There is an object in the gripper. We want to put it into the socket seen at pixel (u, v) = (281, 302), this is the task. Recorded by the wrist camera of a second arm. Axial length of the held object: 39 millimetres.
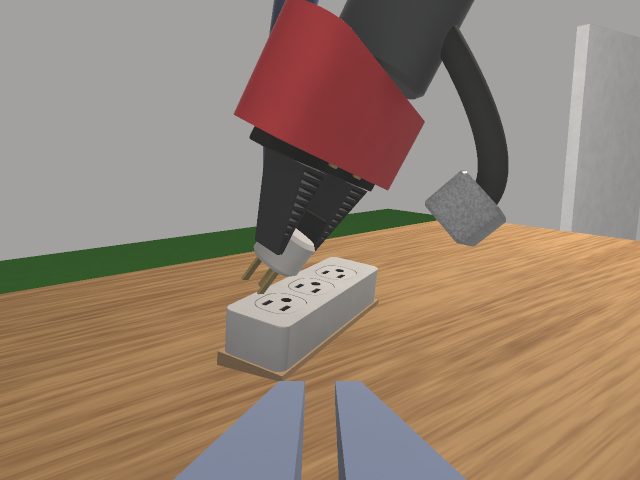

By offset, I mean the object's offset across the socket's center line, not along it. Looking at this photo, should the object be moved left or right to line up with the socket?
It should be moved right.

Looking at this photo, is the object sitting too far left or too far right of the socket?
It's sitting too far left.

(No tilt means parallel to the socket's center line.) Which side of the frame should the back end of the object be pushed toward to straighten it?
Left

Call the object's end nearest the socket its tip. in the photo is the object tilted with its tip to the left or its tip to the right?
left

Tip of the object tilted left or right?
Left

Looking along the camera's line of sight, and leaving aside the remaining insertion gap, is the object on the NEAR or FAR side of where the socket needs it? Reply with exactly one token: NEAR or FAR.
NEAR

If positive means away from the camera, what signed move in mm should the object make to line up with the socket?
+10.7 mm
